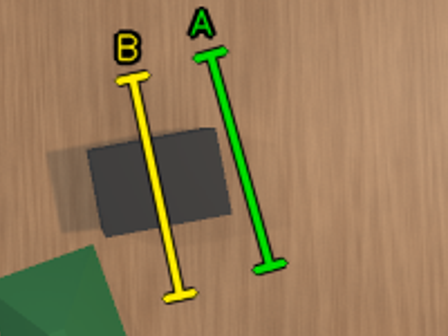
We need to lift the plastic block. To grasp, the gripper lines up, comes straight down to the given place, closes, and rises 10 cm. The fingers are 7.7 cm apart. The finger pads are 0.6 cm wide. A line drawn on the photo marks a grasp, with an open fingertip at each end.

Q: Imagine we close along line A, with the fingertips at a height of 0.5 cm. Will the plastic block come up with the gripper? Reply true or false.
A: false
